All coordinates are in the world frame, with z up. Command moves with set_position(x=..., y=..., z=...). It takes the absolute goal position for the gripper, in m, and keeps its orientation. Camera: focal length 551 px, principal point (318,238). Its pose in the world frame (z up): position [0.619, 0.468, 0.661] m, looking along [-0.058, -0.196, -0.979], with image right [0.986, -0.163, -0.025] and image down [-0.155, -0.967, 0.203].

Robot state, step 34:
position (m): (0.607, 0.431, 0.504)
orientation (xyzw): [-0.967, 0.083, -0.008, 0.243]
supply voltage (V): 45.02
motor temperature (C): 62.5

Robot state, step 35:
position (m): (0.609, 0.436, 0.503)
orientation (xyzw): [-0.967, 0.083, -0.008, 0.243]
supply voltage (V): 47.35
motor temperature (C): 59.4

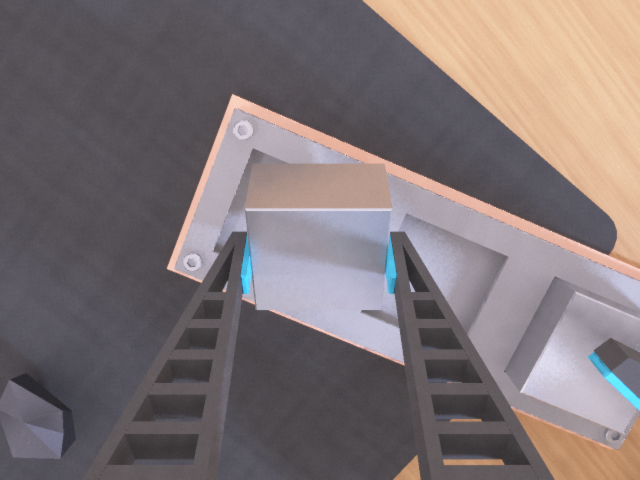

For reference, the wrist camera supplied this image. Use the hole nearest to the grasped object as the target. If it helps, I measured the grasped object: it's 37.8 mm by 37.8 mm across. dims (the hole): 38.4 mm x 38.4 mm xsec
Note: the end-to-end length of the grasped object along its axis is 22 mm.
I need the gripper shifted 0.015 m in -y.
set_position(x=0.609, y=0.421, z=0.503)

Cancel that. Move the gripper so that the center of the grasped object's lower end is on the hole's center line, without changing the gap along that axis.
set_position(x=0.596, y=0.432, z=0.503)

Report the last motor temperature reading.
59.4 C
